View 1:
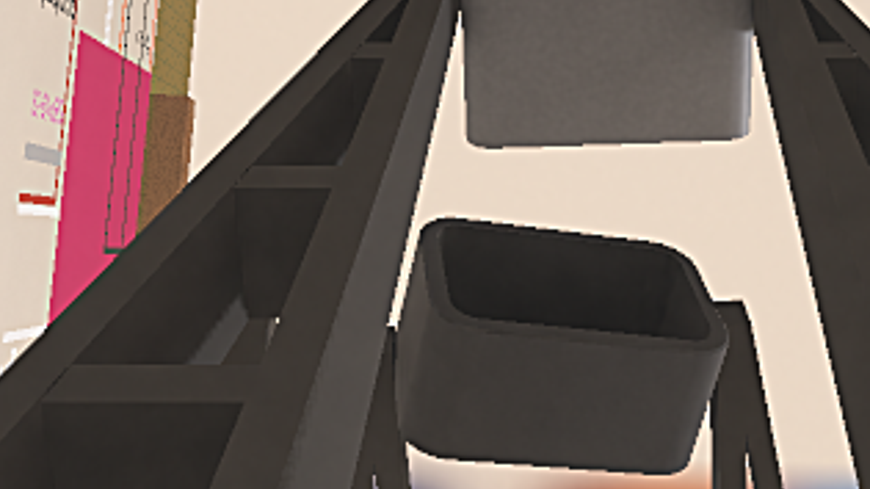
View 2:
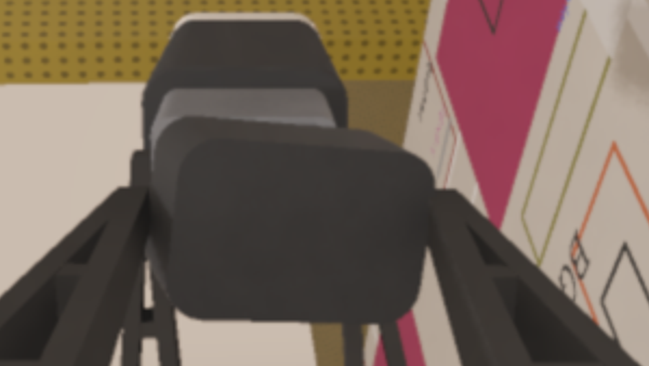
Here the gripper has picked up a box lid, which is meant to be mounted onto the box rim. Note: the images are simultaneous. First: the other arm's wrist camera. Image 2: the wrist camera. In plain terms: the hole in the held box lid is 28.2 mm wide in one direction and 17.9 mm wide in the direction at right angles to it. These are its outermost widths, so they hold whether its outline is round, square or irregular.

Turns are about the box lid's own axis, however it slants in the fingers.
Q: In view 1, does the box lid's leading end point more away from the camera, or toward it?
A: Toward

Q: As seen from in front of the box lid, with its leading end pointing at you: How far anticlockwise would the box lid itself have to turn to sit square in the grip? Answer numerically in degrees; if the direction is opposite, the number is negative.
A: -7
